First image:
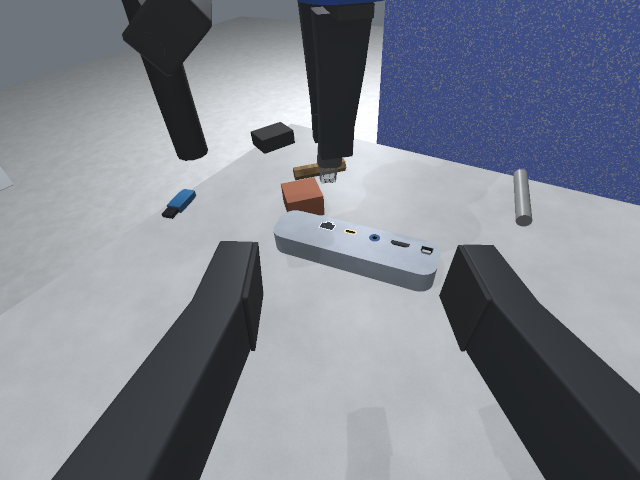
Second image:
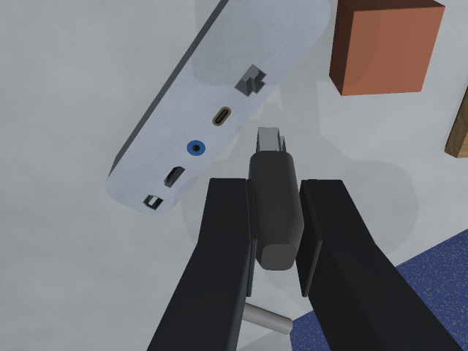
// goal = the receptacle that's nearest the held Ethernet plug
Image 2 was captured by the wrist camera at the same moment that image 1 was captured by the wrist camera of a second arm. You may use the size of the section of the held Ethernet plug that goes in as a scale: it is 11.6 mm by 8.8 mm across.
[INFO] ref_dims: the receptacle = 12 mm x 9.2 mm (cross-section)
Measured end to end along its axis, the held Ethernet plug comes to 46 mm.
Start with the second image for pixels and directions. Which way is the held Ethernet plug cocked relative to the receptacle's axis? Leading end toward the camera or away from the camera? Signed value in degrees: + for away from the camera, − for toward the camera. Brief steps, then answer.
If it were straight, the held Ethernet plug would be seen about 33° from end-on
It's seen about 39° from end-on
Its back end leans 39 - 33 = 6° away from the camera, so its leading end points toward the camera
=> -6
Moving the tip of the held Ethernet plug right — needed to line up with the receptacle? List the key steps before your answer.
Leading end at x=266, y=141, receptacle at x=250, y=81
Gap along the axis ≈ 43.6 mm
Pushed straight in, it lands at x=255, y=86
Its miss has a component of 4.5 px right
Scale that way ≈ 2.35 px/mm
Offset = 4.5 / 2.35 = 1.9 mm
=> No
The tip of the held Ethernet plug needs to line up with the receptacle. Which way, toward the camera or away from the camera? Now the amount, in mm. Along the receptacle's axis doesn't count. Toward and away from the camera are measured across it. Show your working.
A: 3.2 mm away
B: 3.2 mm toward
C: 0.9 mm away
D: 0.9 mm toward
The second image: leading end at x=266, y=141, receptacle at x=250, y=81
The first image: leading end at x=327, y=180, receptacle at x=327, y=226
Let g be the gap along the axis, d the offset away from the second image's camera, and s the offset to the right in the second image
s ≈ 1.9 mm
In the second image it looks 20.3 mm out along the axis: 0.4 g + 0.92 d - 0.01 s = 20.3
In the first image it looks 35.0 mm out along the axis: 0.76 g + 0.26 d + 0.6 s = 35.0
Solving: g = 43.5 mm, d = 3.2 mm
=> B
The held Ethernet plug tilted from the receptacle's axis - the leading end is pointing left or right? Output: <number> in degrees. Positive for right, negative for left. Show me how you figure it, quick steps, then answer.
Leading end at x=266, y=141
30 mm back along its center line: x=273, y=208
If it were straight, that would be at x=278, y=200
The difference has a component of 6.5 px left
At about 3.66 px/mm, that's 6.5 / 3.66 = 1.8 mm
Its back end leans asin(1.8 / 30) = 3° that way, so its leading end points right
=> 3
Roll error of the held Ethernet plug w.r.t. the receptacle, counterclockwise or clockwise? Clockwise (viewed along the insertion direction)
Counterclockwise
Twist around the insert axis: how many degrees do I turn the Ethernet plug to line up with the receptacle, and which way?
35°, clockwise
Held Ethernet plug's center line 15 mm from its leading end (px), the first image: x=329, y=163
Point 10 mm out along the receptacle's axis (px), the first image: x=326, y=217
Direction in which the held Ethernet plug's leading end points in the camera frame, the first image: [-0.06, 0.72, 0.69]
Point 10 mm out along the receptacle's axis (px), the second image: x=252, y=91
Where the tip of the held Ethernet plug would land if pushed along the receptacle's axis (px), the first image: x=329, y=223
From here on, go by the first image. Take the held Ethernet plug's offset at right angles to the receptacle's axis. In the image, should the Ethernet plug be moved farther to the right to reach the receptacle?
No
